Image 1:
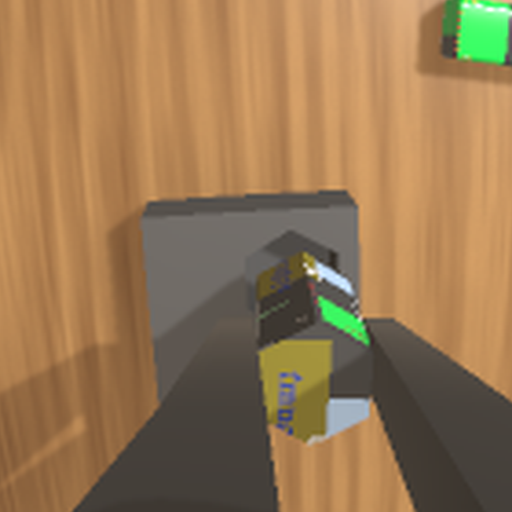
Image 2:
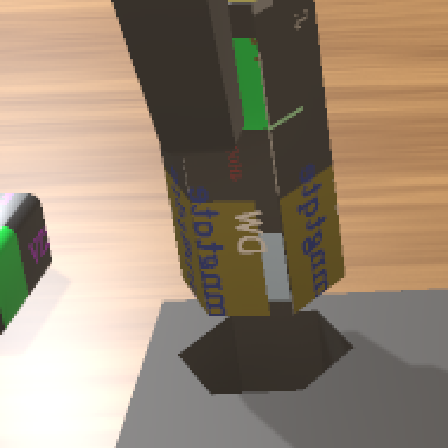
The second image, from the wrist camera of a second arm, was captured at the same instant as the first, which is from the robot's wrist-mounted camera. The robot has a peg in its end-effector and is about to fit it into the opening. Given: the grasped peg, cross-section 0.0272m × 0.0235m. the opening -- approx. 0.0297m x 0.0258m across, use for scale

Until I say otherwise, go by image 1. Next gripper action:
Tilt the peg's back end 2.2 degrees right, pivoting on its tip. Roll it 3.7 degrees counterclockwise, as seen from its back end. Shift the peg 1 mm to the near side. Then guide it straight in.

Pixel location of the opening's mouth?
(292, 281)

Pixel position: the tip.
(300, 301)

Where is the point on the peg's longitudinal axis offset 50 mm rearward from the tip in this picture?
(312, 379)

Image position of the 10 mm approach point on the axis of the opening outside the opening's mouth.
(295, 292)

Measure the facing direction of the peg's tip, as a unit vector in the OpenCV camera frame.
[0.03, -0.39, 0.92]

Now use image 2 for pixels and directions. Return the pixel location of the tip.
(263, 276)

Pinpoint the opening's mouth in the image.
(265, 350)

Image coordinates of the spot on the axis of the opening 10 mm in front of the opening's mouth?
(259, 299)

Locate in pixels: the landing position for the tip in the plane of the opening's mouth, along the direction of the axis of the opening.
(272, 347)

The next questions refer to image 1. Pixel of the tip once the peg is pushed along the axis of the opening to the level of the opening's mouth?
(296, 285)
